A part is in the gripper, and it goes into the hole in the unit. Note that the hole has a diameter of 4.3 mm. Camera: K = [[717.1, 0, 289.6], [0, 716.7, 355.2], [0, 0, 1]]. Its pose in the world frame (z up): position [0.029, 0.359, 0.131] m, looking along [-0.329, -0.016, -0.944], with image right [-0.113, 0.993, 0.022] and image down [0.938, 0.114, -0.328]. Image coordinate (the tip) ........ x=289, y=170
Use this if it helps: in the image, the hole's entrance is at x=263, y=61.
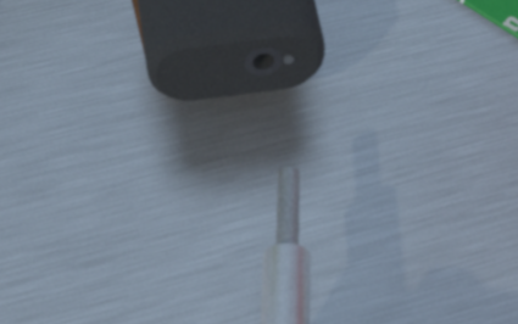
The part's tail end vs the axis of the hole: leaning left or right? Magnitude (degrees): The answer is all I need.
left, 10.3 degrees
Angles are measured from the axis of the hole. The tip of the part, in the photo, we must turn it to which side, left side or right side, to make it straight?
left
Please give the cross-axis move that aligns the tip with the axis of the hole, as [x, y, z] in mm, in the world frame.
[0.2, -0.7, -0.4]
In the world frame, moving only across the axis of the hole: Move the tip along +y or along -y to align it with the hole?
-y
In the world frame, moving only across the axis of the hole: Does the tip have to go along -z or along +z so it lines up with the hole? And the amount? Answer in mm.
-z, 0.4 mm
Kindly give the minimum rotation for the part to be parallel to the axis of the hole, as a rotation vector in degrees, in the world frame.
[-1, 4, 11]
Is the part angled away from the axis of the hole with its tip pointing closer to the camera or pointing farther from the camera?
farther
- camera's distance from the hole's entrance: 15.1 cm
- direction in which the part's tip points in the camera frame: [0.02, -0.92, 0.39]
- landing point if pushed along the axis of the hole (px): x=267, y=59
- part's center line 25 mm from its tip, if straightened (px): x=313, y=294
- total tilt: 11.6 degrees
